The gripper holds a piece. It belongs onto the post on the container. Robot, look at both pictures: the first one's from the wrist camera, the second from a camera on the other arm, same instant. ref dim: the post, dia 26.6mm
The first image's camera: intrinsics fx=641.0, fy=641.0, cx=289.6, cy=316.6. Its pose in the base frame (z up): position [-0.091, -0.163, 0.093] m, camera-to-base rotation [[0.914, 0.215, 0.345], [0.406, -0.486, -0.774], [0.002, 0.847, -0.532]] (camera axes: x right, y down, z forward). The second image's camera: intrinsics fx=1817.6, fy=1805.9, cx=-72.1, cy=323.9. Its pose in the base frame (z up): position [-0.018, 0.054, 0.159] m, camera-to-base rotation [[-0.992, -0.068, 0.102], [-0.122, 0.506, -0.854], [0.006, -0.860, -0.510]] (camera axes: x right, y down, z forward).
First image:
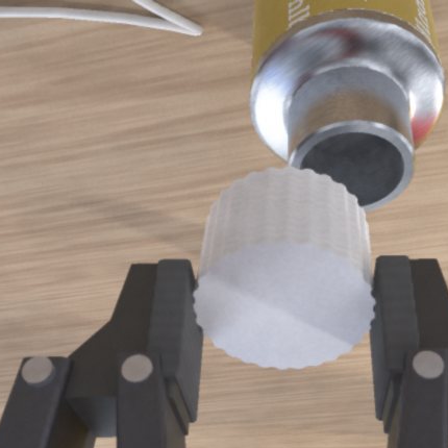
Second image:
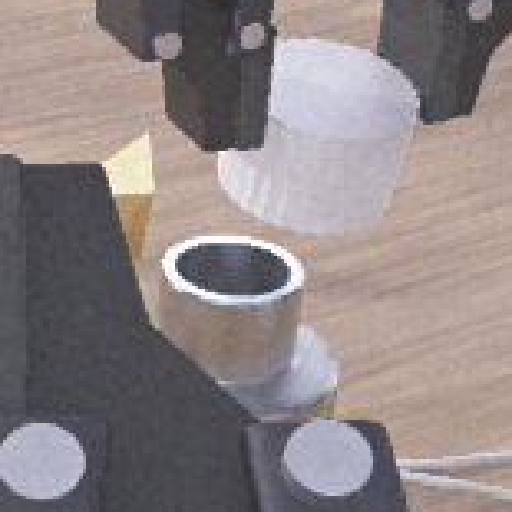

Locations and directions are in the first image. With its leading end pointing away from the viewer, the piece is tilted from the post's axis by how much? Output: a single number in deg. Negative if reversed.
+11
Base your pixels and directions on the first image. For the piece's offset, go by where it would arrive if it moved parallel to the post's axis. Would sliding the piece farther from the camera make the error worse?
Yes
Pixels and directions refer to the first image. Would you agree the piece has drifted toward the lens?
No
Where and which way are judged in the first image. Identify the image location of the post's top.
(351, 172)
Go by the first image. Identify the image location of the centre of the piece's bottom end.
(287, 235)
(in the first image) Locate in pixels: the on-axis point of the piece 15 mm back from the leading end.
(284, 288)
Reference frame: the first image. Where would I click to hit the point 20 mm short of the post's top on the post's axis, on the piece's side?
(357, 248)
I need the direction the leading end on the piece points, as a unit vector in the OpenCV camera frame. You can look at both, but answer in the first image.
[0.02, -0.73, 0.69]
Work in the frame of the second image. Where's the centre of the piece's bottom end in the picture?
(303, 181)
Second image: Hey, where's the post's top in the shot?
(232, 268)
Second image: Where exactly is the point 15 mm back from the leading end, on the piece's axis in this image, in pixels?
(321, 114)
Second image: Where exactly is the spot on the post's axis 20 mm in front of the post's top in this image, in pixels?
(242, 171)
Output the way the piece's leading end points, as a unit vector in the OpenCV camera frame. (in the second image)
[-0.09, 0.75, 0.66]
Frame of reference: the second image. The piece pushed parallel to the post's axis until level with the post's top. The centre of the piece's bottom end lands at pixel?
(293, 254)
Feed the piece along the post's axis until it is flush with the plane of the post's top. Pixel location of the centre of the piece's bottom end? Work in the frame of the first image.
(287, 178)
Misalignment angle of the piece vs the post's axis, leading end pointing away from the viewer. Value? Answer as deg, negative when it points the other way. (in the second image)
+9
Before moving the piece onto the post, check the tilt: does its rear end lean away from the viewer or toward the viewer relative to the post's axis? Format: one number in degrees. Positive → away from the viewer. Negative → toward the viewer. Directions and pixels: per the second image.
-9
